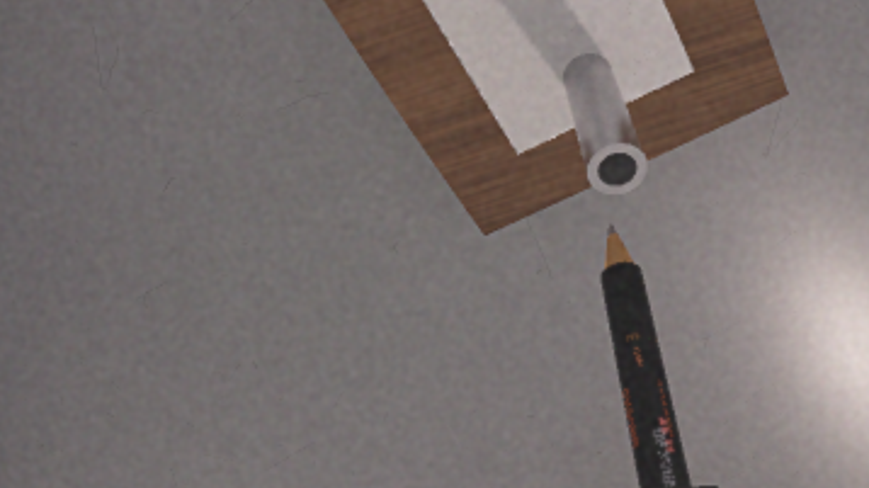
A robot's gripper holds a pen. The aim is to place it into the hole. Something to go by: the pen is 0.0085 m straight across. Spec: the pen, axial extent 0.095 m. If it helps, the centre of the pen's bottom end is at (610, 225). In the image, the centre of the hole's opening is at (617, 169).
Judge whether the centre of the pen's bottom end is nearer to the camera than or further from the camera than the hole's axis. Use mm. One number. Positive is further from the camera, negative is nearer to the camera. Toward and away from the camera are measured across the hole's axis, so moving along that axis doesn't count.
1.0

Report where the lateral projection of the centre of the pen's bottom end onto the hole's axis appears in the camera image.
(631, 215)

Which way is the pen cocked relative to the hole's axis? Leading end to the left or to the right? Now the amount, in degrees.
Right, 3°

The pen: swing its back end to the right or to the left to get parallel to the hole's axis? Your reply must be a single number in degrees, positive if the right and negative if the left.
3

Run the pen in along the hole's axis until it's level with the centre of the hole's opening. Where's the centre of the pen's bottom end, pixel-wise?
(598, 179)

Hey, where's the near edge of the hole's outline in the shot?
(612, 153)

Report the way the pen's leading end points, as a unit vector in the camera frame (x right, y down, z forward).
[-0.13, -0.63, 0.76]

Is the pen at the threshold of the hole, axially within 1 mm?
No

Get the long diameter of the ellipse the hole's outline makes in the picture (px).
40 px

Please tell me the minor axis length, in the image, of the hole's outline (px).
33 px

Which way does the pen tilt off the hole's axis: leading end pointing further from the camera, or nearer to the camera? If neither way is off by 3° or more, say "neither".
Nearer

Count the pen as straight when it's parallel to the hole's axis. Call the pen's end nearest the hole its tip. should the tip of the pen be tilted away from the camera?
yes

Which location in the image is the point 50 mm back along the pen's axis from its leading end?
(653, 429)
